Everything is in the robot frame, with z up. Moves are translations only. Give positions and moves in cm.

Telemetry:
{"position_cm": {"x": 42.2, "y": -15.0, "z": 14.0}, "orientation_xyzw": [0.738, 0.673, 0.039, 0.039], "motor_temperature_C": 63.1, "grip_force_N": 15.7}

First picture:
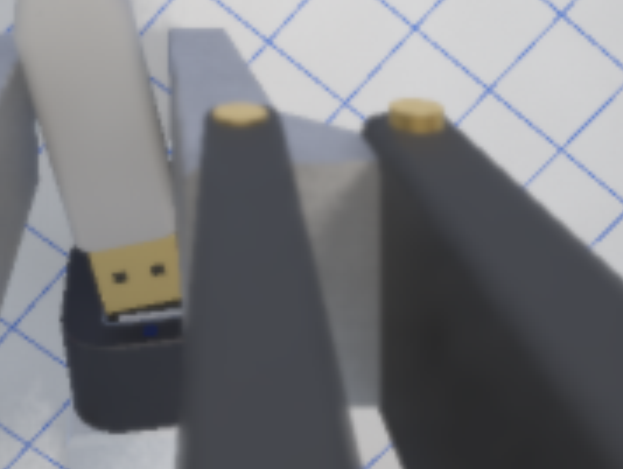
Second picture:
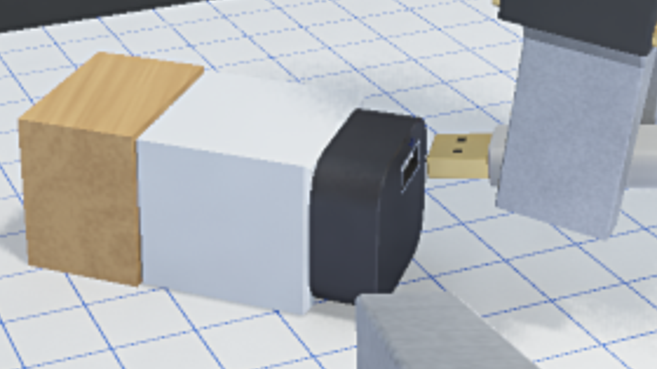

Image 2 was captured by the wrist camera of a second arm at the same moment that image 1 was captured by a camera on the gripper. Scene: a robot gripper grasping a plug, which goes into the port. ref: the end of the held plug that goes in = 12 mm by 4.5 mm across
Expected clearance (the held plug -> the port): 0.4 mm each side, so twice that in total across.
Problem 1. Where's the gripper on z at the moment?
14.0
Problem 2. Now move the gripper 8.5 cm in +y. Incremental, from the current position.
{"x": 0.0, "y": 8.5, "z": 0.0}
